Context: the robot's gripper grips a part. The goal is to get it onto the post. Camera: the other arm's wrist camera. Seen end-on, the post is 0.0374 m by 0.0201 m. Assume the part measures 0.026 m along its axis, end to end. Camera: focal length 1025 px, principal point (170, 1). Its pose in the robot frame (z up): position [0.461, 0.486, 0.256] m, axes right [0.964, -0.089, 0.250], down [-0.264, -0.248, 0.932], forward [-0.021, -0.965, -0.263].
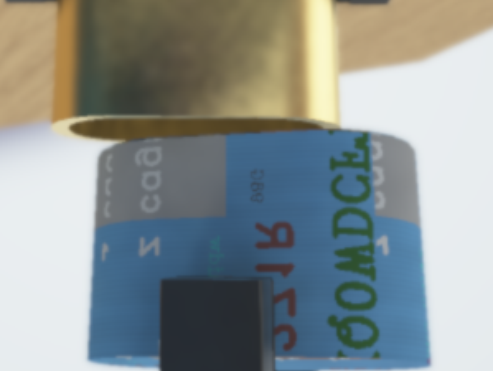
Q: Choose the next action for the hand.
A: Swing the part's tail end 6° farther from the camera, pivoting on its leading end. Roll it 14° clockwise, as seen from its tail end. Move the part 7.6 mm left and 5.6 mm closer to the camera. Then slide it straight on.

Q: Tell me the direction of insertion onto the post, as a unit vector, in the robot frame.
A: [0.26, -0.05, -0.97]

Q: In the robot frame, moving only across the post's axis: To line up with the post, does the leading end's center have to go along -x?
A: yes

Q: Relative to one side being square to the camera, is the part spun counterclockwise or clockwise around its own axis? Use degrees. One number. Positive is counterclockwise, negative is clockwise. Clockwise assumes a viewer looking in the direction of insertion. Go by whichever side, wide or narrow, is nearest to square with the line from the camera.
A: 11

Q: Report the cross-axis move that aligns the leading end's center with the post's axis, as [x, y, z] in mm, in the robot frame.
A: [-7.1, 5.9, -2.2]
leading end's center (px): (253, 157)
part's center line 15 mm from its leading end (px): (255, 271)
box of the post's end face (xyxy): [51, 115, 341, 143]
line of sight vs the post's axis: 80°
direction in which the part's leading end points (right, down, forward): [0.02, -0.92, 0.39]
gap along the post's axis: 2.5 mm
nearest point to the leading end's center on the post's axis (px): (195, 150)
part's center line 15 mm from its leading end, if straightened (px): (255, 272)
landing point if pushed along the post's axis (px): (253, 138)
